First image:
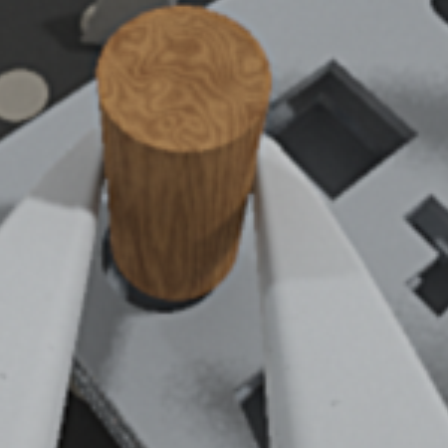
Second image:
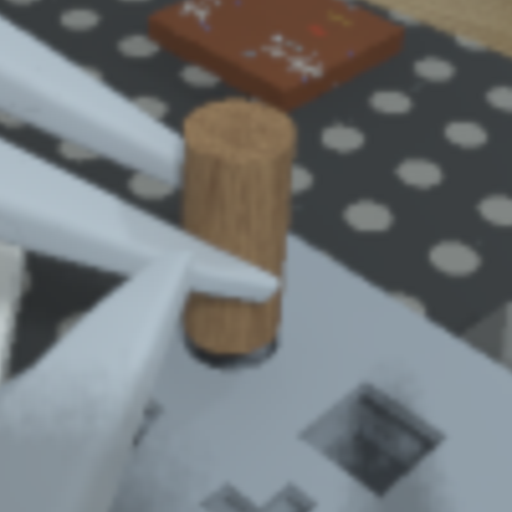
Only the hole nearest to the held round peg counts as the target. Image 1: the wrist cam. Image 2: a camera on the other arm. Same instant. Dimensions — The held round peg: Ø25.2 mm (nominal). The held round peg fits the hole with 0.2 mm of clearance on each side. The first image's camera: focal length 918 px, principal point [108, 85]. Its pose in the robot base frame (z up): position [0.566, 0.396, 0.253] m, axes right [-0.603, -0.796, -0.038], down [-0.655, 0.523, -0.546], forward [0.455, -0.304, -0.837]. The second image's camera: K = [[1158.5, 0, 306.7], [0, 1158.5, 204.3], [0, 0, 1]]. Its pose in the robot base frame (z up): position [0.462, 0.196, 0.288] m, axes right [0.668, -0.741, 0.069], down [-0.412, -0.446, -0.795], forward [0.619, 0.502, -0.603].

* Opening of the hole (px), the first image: [163, 252]
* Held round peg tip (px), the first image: [174, 238]
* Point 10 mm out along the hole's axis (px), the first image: [163, 232]
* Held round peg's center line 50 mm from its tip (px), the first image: [182, 104]
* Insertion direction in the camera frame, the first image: [0.04, 0.55, 0.84]
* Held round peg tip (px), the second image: [231, 319]
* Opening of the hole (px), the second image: [231, 335]
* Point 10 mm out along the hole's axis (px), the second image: [232, 307]
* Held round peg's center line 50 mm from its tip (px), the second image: [238, 160]
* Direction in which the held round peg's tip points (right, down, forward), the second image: [-0.07, 0.79, 0.60]
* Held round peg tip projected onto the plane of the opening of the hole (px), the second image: [230, 341]
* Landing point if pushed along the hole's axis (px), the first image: [173, 254]
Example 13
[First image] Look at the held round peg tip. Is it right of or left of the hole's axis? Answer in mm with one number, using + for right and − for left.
2
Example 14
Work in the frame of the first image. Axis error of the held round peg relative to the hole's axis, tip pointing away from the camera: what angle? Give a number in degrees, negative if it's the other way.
0
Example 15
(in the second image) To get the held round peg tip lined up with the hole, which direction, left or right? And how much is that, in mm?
0 mm
